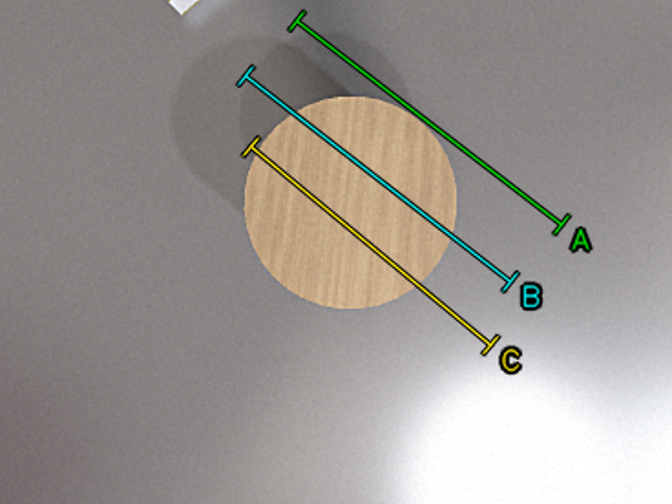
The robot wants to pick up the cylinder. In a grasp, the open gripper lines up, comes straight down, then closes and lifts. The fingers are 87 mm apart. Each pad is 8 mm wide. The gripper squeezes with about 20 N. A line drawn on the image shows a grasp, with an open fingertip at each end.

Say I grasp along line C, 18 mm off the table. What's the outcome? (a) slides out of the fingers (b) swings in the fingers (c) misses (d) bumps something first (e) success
e
